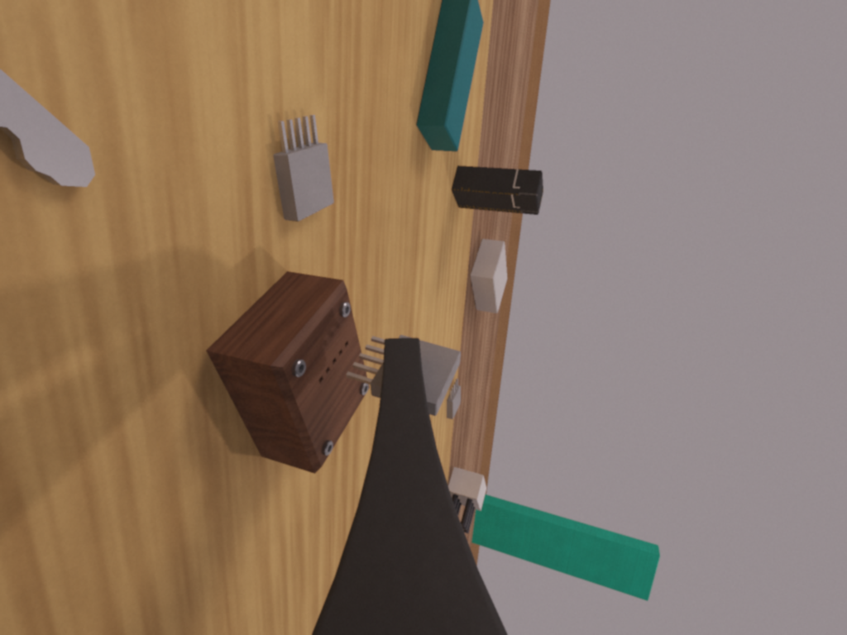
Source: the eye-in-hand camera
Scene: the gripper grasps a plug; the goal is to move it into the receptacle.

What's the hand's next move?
Tilt the plug's tail end 4° up in the image and 4° towards the camera, pivoting on its tip. Shift the plug 0.0029 m down in the image and 0.0010 m away from the camera. Then slide it straight in.

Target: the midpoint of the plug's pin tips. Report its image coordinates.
[360, 355]

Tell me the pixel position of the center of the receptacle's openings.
[334, 361]

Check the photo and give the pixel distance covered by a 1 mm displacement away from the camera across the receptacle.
1.8

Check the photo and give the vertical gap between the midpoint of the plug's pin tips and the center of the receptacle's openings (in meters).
0.0074 m

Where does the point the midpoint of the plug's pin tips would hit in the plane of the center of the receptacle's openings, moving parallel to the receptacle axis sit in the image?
[335, 350]

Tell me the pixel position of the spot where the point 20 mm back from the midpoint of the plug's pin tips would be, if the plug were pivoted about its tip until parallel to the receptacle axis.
[431, 371]

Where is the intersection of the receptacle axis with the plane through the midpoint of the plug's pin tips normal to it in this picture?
[359, 367]
